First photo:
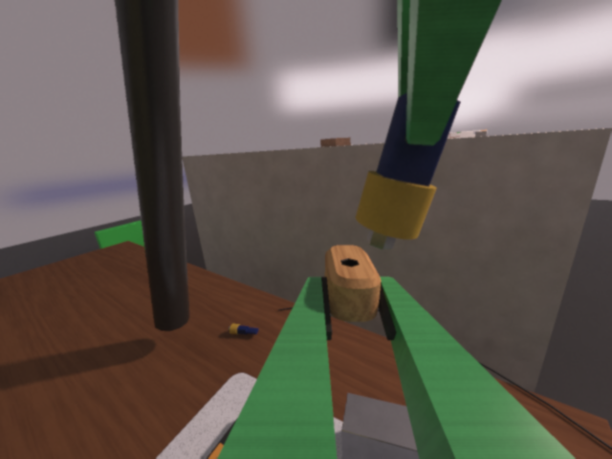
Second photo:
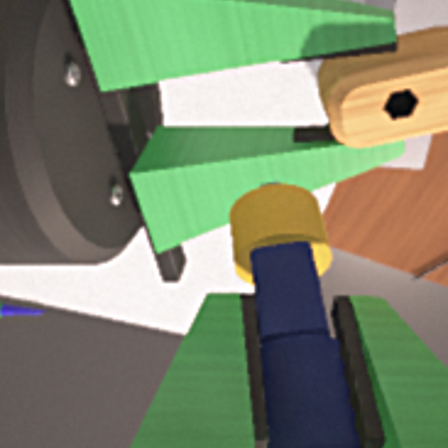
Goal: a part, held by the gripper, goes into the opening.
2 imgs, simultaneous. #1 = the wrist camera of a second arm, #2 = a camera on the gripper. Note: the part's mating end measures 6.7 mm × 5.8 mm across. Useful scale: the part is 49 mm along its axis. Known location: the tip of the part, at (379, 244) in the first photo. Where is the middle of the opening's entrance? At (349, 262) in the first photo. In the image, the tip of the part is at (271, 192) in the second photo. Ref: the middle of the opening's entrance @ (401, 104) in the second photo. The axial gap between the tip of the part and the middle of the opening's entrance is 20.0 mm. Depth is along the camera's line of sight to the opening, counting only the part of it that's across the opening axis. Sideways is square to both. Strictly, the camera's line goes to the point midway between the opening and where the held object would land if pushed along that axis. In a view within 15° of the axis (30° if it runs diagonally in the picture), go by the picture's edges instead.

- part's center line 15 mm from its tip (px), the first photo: (398, 185)
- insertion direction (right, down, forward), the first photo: [0.00, 0.95, 0.33]
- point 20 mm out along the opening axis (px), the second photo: (432, 153)
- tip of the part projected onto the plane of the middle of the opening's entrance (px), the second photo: (260, 139)
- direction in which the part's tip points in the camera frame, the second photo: [-0.03, -0.68, 0.73]
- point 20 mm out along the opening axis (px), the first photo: (352, 212)
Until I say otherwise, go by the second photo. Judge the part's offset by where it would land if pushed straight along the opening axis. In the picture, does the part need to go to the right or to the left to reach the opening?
It needs to go to the right.
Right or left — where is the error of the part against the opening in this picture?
Left
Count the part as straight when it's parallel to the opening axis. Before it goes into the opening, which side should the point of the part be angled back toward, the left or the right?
It should be angled back toward the left.
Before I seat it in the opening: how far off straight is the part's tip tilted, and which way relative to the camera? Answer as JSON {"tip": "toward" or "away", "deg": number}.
{"tip": "toward", "deg": 11}
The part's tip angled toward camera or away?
toward
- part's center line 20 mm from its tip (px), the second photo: (285, 279)
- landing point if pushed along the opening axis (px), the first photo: (372, 311)
